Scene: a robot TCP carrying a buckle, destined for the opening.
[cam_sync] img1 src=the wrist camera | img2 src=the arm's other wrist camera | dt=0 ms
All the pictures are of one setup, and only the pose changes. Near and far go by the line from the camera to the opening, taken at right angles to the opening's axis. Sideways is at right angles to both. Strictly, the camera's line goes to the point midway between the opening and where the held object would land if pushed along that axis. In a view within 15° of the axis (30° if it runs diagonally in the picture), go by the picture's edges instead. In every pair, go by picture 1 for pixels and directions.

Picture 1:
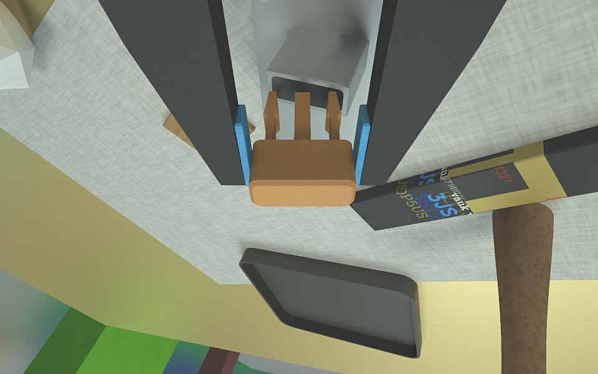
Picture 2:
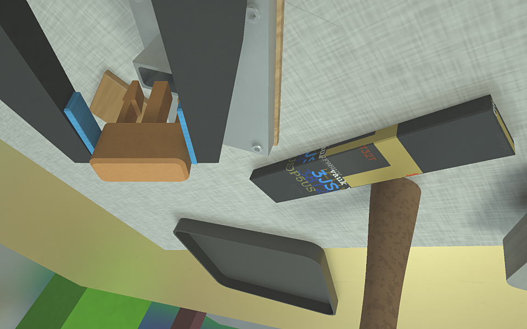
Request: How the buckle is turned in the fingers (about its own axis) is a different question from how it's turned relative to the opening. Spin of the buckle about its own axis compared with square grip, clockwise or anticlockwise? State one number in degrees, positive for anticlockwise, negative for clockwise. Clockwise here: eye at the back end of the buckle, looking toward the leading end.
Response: 0

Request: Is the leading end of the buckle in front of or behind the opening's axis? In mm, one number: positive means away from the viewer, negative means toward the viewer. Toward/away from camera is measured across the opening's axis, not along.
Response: 0

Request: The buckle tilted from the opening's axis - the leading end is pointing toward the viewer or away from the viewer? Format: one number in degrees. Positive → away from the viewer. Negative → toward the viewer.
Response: 8
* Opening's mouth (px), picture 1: [306, 94]
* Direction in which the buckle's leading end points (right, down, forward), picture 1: [0.00, -0.78, 0.62]

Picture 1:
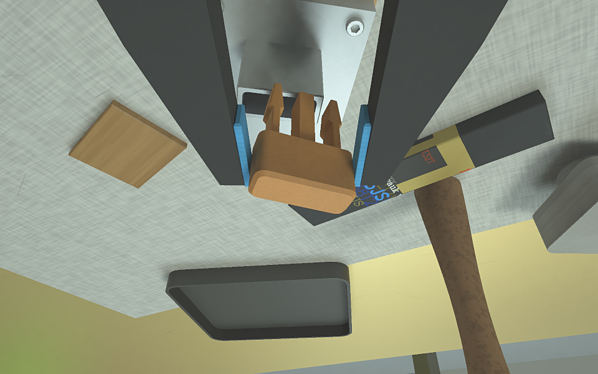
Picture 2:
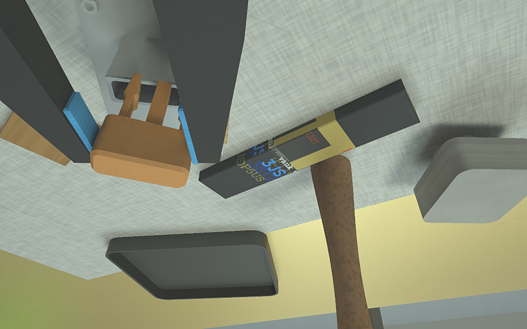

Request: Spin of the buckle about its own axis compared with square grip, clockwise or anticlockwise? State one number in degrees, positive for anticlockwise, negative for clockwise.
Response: -20

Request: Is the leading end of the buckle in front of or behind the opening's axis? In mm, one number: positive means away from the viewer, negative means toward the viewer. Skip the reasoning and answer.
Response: -4

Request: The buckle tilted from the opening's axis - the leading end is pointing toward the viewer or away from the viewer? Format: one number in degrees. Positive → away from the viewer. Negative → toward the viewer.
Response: 0
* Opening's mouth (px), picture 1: [279, 106]
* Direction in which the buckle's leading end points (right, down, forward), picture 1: [0.00, -0.78, 0.62]

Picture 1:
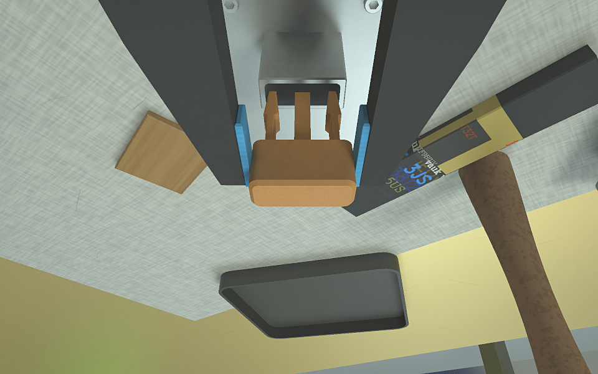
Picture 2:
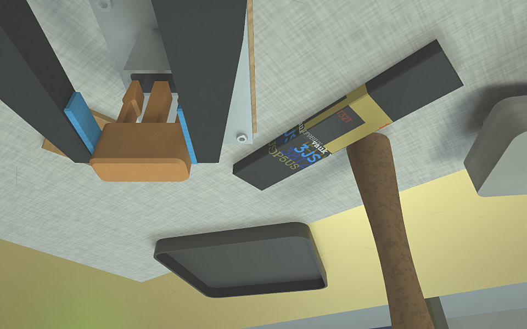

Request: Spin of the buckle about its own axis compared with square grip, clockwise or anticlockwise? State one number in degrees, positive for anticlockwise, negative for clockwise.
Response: 0

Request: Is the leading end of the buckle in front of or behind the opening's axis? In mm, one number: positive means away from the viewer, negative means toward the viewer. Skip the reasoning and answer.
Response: 0

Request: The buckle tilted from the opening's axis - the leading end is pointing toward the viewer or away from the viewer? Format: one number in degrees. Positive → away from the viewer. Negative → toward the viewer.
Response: 0
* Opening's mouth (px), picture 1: [302, 94]
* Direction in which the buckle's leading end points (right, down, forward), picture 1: [0.00, -0.78, 0.62]
